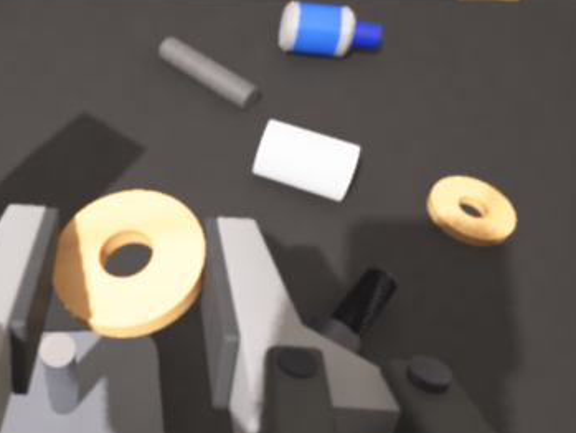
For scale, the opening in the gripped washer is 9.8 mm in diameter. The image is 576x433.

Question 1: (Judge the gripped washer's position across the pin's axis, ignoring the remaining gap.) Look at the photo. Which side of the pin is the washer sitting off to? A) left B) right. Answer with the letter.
B
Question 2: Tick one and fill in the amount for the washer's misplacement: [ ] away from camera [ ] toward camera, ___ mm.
Toward camera, 2.4 mm
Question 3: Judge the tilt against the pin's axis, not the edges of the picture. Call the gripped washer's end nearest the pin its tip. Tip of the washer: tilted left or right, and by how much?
Right by 15°
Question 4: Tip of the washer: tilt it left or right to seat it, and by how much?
Left by 15°
